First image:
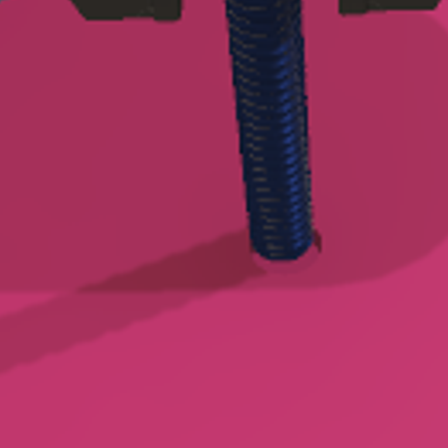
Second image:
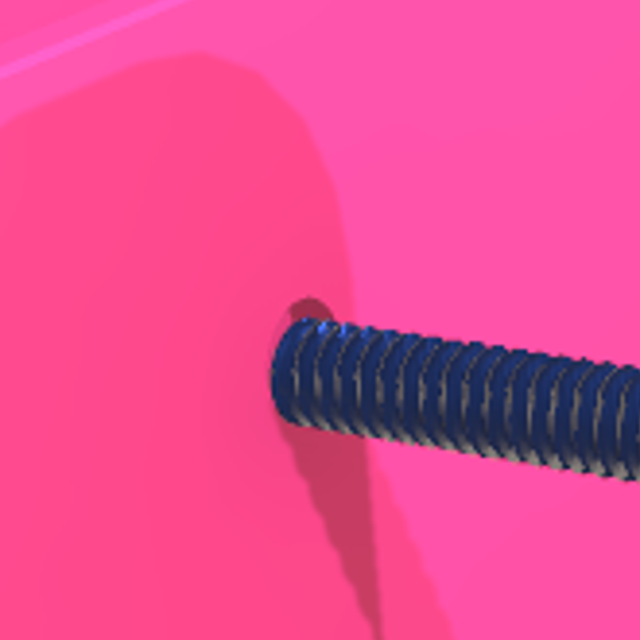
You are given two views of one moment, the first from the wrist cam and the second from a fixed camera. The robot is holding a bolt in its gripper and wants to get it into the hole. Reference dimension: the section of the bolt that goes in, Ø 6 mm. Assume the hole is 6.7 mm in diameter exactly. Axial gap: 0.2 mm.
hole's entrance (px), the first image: (285, 245)
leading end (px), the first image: (281, 238)
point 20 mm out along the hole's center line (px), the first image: (274, 94)
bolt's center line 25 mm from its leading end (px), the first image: (266, 43)
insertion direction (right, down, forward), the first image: [0.02, 0.76, 0.65]
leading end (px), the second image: (299, 370)
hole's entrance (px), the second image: (303, 360)
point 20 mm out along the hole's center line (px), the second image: (627, 411)
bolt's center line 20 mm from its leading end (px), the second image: (623, 422)
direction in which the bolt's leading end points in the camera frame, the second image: [-0.83, -0.14, 0.53]
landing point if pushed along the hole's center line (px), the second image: (297, 370)
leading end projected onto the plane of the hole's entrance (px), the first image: (282, 239)
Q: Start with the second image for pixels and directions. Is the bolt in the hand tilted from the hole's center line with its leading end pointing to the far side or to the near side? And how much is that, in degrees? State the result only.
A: 0.0°
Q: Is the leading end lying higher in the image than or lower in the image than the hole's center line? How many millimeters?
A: lower, 1 mm
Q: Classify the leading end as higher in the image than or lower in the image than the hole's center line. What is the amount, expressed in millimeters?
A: lower, 1 mm
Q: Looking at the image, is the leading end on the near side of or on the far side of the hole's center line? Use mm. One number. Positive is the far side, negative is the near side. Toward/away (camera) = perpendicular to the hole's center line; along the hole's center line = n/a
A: 0
